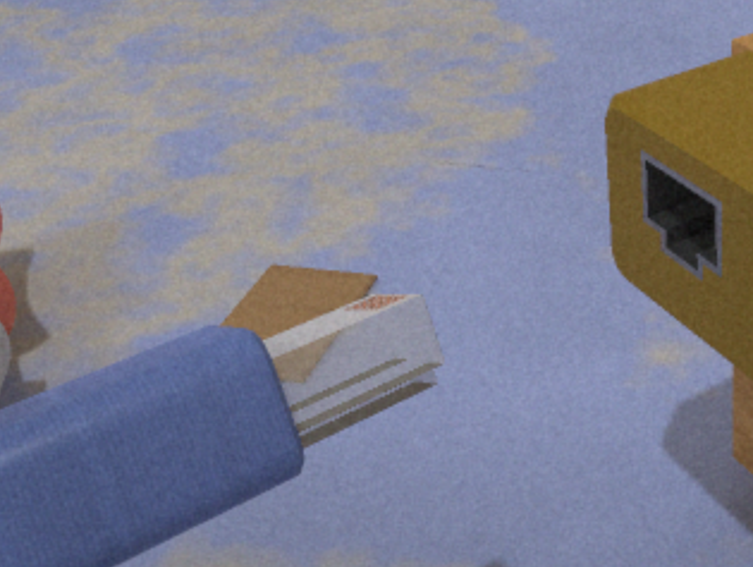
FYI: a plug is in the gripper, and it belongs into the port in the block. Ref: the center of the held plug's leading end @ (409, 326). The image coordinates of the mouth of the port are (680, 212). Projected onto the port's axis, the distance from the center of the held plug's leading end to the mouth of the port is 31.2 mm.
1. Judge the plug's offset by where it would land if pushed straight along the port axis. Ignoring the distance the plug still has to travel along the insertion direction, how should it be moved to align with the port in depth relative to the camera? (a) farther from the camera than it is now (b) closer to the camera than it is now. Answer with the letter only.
b

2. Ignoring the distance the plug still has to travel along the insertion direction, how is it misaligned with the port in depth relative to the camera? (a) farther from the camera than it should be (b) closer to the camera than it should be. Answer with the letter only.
a

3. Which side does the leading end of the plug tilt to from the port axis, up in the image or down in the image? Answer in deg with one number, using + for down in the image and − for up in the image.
-2.0

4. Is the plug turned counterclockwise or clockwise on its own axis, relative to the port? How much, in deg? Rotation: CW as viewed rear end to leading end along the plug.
27.2 degrees counterclockwise

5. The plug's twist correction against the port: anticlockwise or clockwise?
The twist correction is clockwise.

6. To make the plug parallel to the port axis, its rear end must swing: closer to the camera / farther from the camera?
Farther

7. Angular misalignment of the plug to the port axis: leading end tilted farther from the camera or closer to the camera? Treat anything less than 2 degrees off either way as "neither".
Farther

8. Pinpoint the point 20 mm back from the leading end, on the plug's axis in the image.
(200, 419)

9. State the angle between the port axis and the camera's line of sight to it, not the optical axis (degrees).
60.0

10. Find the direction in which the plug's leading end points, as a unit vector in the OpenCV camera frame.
[0.77, -0.29, 0.57]

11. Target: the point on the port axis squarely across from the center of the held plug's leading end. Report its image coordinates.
(410, 320)

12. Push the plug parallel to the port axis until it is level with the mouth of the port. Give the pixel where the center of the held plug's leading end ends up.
(678, 217)

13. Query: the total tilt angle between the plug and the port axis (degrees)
4.4
